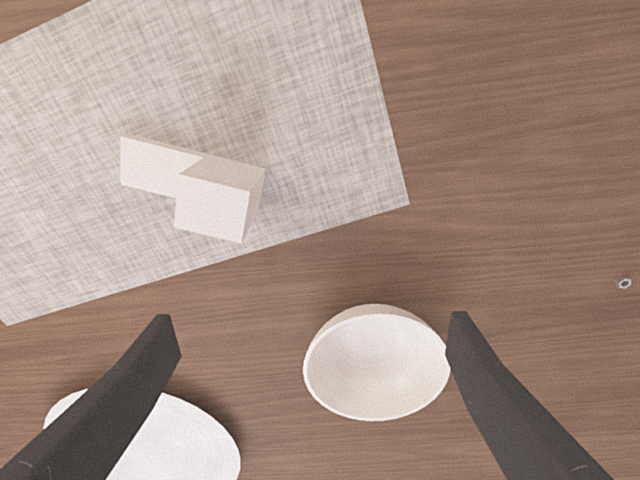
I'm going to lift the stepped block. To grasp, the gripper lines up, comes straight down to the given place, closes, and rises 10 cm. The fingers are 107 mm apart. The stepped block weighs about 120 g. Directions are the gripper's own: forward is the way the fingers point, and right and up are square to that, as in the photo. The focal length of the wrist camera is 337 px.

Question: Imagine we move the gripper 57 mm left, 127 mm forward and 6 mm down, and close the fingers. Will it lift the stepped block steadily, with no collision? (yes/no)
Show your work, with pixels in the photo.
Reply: Open fingertips: (173, 226) and (315, 223)
Their height above the table: 40 mm
Way in: clear.
The fingers overlap it by 21 mm from their tips.
Width at the pads: 46 mm
Once gripped, the pads press on it about 5° from head-on.
Weight: about 120 g
Center of mass: (210, 189), 23 mm horizontally from the middle of where it's gripped
The pads can hold that.
Answer: yes

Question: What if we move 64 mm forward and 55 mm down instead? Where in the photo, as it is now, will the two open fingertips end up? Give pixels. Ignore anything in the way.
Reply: (236, 332) and (404, 331)

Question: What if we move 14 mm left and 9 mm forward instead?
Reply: (152, 321) and (405, 319)

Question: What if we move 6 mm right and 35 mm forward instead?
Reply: (216, 286) and (436, 283)

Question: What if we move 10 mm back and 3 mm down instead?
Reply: (166, 362) and (455, 361)

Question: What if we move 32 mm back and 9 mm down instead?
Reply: (141, 426) and (476, 427)

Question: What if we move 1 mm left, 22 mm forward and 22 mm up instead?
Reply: (183, 261) and (434, 257)

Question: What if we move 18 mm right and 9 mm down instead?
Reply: (224, 353) and (490, 352)
